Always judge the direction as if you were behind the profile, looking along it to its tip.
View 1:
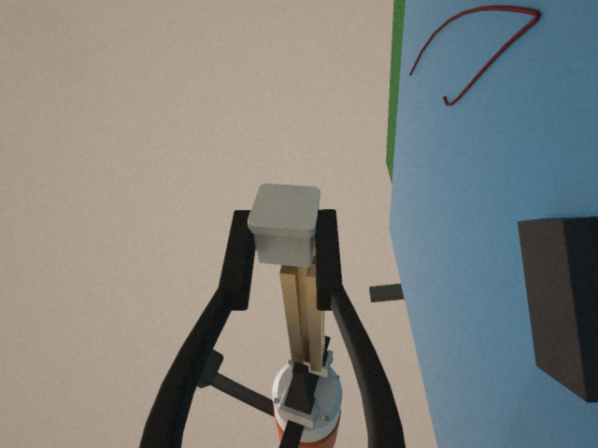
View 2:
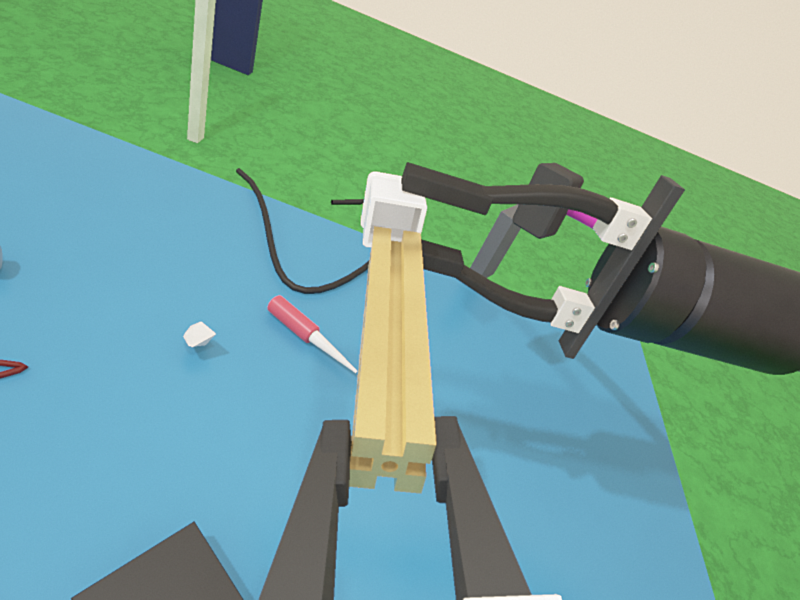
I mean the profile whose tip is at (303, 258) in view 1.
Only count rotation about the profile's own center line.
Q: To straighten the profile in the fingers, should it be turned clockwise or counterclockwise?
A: counterclockwise
